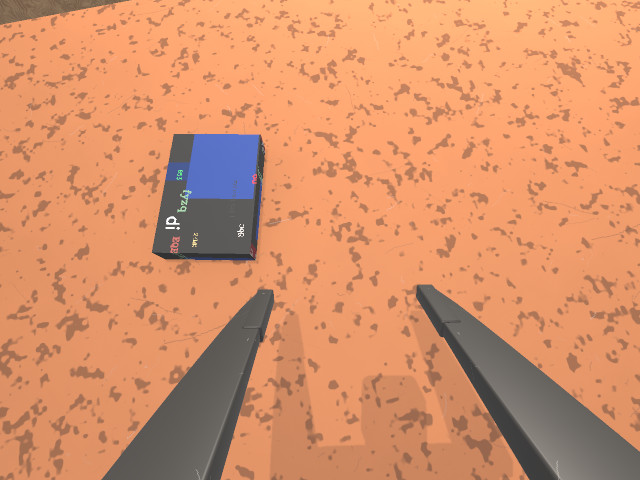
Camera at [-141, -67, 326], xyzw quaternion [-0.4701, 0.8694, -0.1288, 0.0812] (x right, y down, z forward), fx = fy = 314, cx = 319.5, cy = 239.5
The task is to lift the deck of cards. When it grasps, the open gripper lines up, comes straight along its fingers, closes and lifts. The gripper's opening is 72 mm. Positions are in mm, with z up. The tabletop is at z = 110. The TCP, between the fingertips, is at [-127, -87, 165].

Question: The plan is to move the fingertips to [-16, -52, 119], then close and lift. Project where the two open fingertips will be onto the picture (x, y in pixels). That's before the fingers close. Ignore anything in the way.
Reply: [164, 201] and [263, 197]

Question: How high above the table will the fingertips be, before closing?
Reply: 9 mm

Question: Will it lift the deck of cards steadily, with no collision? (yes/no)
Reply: yes
